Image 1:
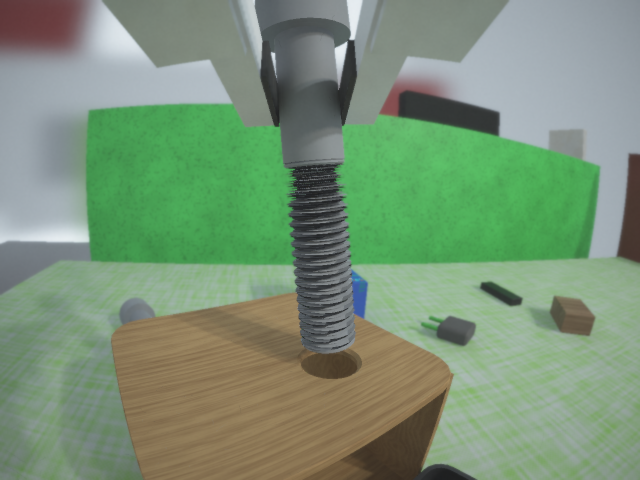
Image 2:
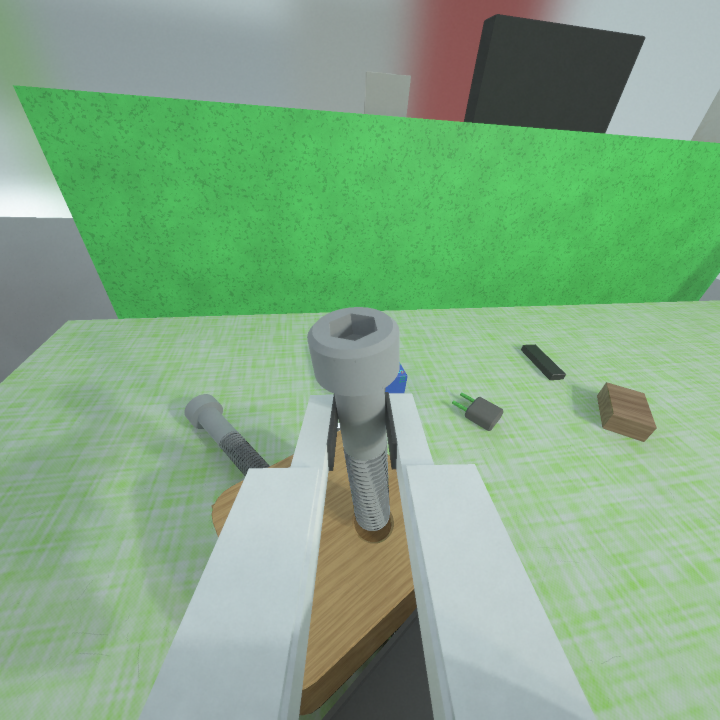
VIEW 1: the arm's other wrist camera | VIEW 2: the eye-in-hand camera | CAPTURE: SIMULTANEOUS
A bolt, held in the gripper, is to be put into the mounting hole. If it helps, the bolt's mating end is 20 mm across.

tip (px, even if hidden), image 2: [372, 513]
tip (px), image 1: [328, 340]
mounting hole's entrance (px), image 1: [329, 360]
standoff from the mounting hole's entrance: 8.4 mm
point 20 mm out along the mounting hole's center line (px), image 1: [333, 311]
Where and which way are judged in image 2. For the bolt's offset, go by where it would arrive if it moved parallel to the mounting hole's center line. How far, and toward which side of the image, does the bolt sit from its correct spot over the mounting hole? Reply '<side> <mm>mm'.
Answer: left 0.9mm
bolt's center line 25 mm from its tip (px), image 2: [369, 488]
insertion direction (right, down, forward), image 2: [-0.06, 0.80, 0.59]
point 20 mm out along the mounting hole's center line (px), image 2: [375, 502]
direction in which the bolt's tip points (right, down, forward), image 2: [0.07, 0.81, 0.59]
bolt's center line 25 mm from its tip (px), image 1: [323, 275]
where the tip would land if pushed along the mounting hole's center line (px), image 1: [327, 360]
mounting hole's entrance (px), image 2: [373, 521]
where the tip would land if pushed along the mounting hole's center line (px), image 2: [371, 521]
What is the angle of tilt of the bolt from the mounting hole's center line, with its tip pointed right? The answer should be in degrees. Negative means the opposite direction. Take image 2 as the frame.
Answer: 8
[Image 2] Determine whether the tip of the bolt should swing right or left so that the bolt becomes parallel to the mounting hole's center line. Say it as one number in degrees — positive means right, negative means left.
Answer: -8
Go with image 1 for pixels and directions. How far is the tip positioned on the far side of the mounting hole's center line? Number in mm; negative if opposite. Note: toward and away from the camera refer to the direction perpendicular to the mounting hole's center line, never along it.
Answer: -0.1
